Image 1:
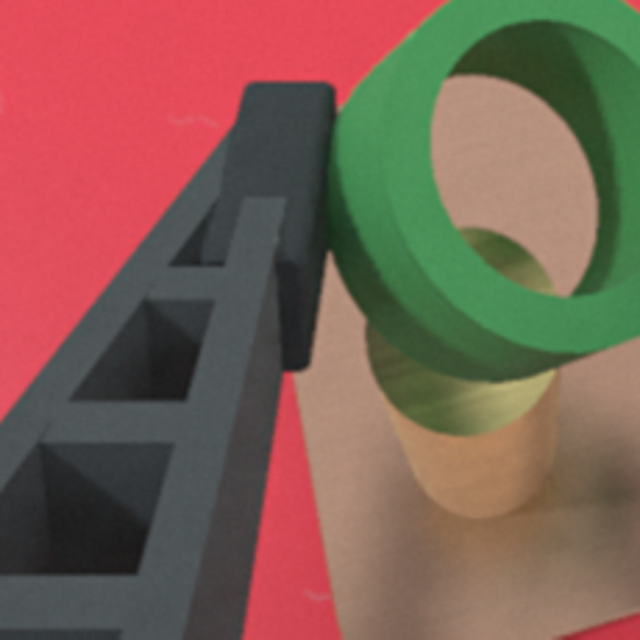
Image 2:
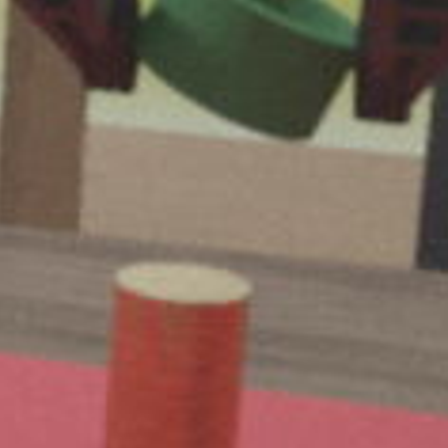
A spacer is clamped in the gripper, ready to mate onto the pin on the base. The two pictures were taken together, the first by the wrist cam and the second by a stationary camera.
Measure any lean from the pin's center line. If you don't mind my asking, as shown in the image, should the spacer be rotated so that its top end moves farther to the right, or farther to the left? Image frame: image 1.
Its top end should move 23° farther to the left.
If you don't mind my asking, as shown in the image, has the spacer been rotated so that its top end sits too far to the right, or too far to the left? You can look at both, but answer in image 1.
Its top end sits 23° too far to the right.
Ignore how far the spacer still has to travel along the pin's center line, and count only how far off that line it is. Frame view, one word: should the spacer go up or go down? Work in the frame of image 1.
down
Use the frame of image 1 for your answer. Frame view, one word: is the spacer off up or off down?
up
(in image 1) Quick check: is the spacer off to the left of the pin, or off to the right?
It's off to the right.
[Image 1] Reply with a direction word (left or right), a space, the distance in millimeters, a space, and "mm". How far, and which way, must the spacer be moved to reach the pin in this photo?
left 2.6 mm
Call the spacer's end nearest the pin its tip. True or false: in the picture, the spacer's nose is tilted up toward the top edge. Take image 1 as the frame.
True
